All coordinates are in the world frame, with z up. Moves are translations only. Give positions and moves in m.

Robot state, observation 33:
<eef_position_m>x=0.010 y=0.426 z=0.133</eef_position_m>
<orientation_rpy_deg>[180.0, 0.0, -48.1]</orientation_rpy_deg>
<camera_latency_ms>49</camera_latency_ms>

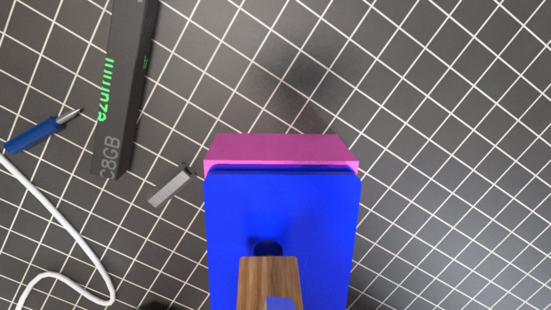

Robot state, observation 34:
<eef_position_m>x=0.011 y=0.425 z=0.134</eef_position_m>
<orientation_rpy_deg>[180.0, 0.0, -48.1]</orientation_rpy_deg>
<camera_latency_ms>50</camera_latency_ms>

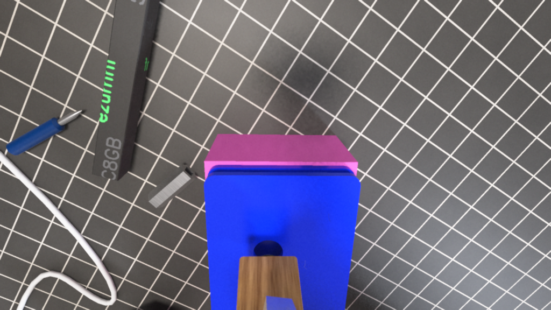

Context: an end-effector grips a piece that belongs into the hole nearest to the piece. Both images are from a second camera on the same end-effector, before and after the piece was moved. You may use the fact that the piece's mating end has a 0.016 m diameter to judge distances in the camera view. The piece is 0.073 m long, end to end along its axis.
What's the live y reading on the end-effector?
0.425 m
